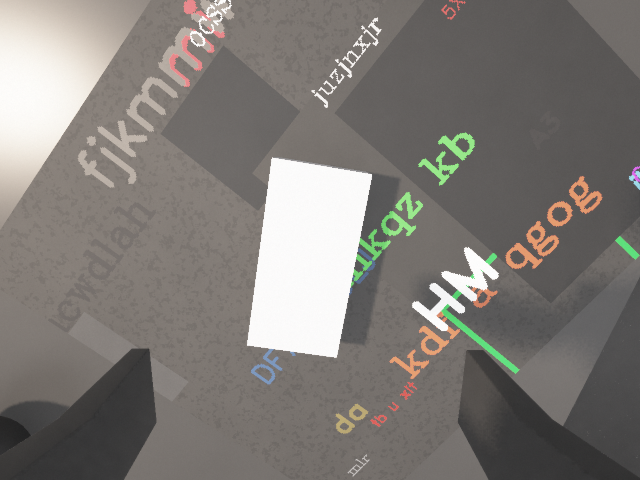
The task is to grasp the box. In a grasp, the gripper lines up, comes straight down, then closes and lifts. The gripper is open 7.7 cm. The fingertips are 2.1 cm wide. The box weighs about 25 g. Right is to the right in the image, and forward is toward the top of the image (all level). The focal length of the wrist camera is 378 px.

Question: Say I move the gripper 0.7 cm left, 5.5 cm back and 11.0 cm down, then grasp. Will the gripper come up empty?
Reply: Yes

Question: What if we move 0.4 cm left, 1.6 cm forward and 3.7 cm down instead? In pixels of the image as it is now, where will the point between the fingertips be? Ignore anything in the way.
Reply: (297, 279)

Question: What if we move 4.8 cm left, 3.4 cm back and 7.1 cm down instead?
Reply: (204, 357)

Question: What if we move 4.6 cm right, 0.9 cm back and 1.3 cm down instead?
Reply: (467, 384)

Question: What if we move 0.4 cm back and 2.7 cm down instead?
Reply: (309, 345)
